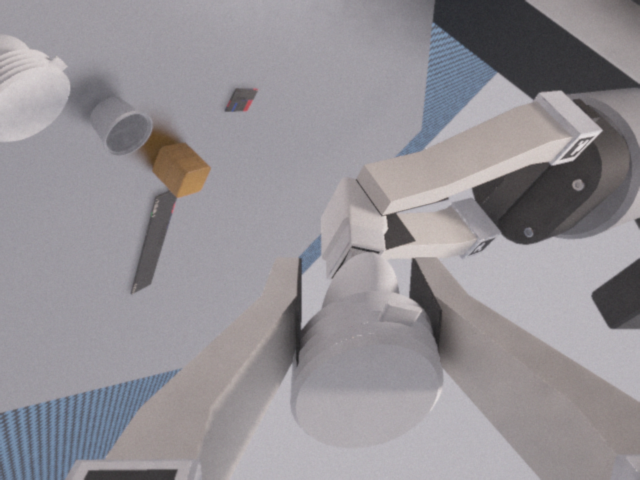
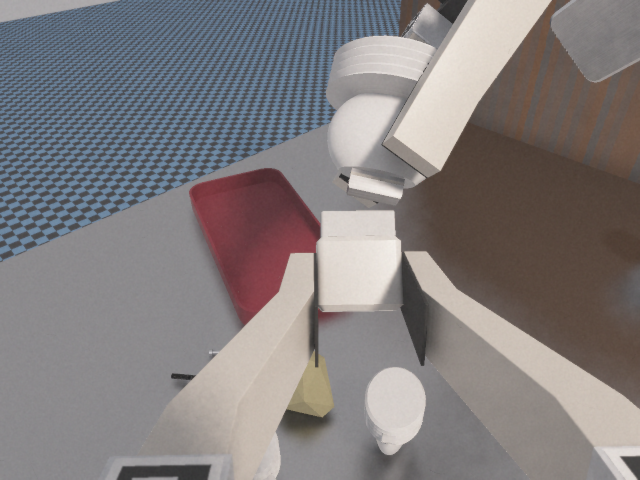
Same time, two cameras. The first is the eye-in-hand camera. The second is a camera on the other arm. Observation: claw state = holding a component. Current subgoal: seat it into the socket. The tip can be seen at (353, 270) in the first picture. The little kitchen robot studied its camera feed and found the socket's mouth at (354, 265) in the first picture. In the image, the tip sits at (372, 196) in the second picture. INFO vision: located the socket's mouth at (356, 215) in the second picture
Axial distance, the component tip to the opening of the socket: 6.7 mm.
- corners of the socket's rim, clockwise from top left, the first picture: (352, 246), (379, 252), (357, 282), (332, 278)
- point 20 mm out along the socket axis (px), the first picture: (358, 317)
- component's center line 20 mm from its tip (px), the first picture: (357, 315)
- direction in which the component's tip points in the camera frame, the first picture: [-0.01, -0.60, 0.80]
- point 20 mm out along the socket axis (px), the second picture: (354, 154)
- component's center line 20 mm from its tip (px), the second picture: (383, 141)
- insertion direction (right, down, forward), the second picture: [0.02, 0.98, -0.17]
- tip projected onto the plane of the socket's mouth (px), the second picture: (373, 217)
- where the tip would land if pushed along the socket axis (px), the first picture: (352, 253)
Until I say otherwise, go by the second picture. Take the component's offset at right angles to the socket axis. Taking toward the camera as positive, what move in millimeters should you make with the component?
4.0 mm
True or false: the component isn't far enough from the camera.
False
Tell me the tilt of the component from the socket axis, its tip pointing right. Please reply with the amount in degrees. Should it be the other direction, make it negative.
-12
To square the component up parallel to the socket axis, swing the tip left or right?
right
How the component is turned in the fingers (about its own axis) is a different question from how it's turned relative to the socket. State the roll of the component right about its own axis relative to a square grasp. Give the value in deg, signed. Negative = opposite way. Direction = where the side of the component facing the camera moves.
-17
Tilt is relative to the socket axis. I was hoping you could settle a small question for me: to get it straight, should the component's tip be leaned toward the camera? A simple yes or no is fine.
No
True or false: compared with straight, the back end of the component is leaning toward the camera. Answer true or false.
false
